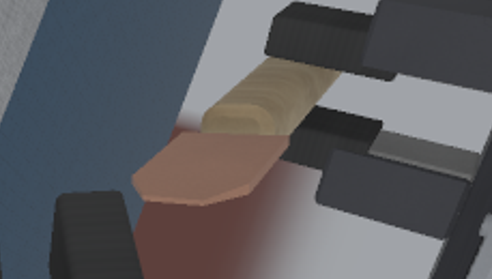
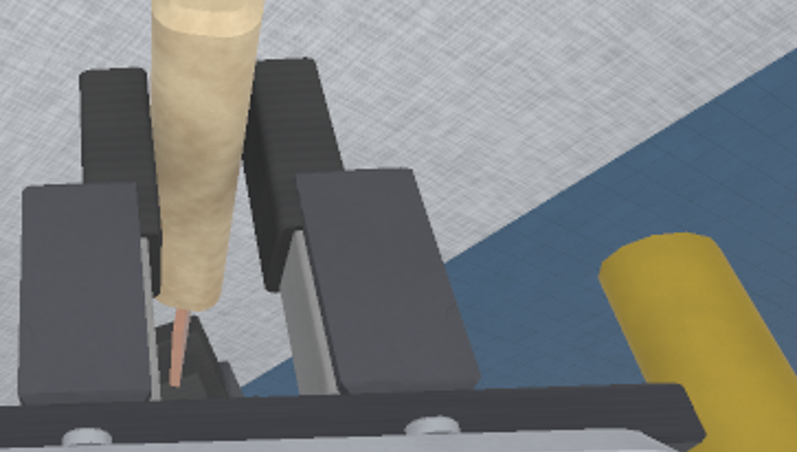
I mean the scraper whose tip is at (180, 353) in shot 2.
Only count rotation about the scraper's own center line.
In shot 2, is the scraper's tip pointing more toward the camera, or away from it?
away

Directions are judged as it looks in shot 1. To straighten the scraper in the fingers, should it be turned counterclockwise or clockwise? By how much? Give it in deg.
clockwise, 14 deg
